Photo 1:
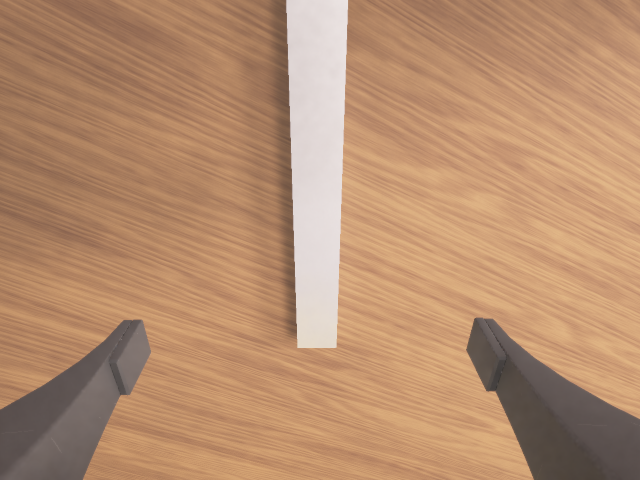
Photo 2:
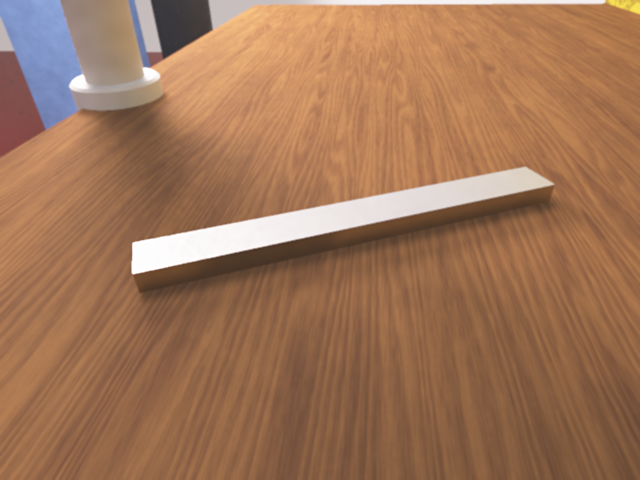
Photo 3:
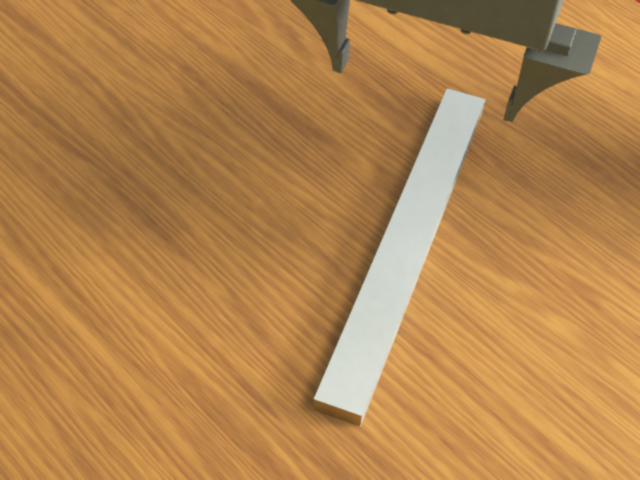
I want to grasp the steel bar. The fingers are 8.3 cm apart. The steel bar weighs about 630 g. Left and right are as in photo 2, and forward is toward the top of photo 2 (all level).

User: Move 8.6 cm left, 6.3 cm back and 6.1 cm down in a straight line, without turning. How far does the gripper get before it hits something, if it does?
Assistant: All the way
